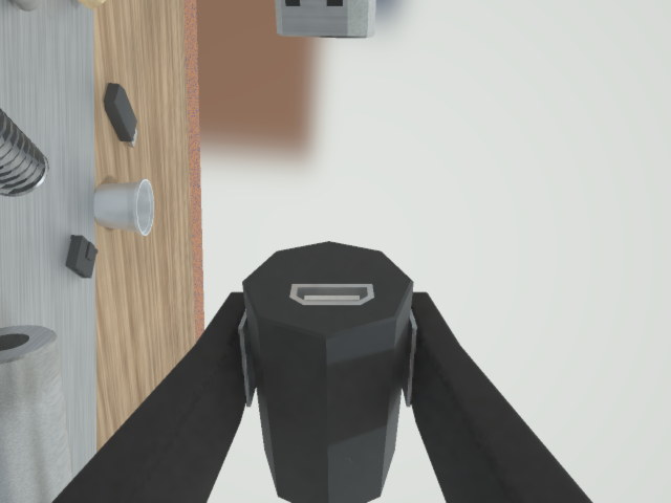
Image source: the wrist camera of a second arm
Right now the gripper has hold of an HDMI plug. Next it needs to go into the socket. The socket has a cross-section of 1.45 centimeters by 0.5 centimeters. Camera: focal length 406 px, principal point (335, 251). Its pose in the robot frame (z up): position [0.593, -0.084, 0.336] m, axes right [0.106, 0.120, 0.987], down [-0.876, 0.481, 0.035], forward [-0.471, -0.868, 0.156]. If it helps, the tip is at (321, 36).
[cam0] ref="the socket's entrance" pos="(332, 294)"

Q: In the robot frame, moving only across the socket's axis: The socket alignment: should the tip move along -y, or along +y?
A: -y
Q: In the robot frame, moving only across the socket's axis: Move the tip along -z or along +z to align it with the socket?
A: +z
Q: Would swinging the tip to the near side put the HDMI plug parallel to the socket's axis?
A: yes
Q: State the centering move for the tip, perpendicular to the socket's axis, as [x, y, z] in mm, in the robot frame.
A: [0.2, -3.3, 1.6]
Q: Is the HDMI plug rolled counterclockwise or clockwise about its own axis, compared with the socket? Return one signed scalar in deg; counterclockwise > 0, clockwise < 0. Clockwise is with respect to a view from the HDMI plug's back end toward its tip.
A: -25.3
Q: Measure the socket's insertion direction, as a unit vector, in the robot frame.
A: [-0.99, 0.00, 0.11]
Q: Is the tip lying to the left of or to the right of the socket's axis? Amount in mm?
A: 1.3 mm left
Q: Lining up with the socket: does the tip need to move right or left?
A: right
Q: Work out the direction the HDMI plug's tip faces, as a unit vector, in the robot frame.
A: [-0.99, -0.04, 0.11]
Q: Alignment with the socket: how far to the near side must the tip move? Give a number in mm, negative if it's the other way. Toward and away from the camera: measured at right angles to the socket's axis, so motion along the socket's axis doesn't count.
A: -3.4
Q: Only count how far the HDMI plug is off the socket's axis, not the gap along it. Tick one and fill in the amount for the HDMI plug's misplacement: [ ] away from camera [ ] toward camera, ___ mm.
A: Toward camera, 3.4 mm
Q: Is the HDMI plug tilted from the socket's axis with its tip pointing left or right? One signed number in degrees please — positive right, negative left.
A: 0.1
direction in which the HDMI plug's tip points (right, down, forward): [0.00, 0.85, 0.52]
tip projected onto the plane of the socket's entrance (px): (325, 304)
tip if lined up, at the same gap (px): (330, 35)
